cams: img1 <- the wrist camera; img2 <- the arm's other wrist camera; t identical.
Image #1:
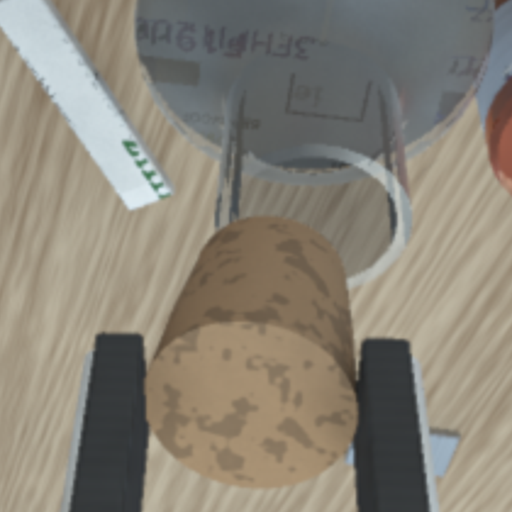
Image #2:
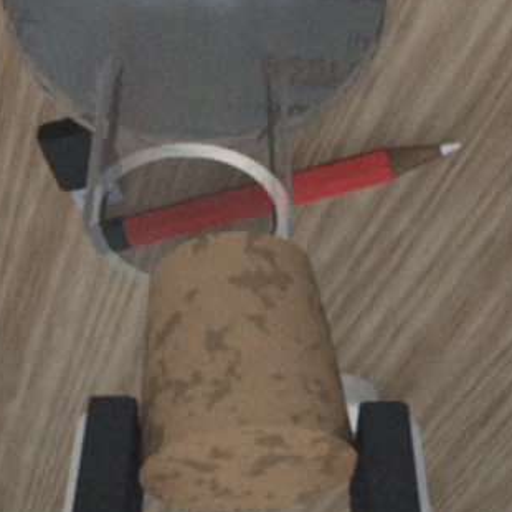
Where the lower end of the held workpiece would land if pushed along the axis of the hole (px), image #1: [272, 227]
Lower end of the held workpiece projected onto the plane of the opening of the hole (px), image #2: [230, 216]
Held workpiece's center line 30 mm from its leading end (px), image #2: [248, 471]
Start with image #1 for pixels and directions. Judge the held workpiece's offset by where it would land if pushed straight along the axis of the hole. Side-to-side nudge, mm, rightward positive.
7 mm
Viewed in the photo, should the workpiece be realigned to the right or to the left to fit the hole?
Right
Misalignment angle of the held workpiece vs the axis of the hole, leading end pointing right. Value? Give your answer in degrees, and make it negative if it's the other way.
+4
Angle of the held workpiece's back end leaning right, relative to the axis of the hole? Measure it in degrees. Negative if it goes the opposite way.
-4
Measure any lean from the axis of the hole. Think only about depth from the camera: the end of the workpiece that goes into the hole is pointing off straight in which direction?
Away from the camera
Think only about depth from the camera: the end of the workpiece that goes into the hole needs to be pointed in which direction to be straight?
Toward the camera
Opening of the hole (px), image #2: [188, 222]
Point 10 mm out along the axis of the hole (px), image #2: [186, 270]
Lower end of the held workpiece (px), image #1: [270, 280]
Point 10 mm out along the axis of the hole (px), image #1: [312, 265]
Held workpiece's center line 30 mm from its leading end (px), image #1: [249, 408]
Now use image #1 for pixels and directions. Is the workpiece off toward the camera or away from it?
away
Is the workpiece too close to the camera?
No.
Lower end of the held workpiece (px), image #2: [231, 277]
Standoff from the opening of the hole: 1.3 cm
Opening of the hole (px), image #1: [312, 223]
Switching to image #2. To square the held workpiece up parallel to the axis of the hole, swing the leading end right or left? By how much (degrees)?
Right, 4°
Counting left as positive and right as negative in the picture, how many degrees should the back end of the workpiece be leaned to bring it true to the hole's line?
4°
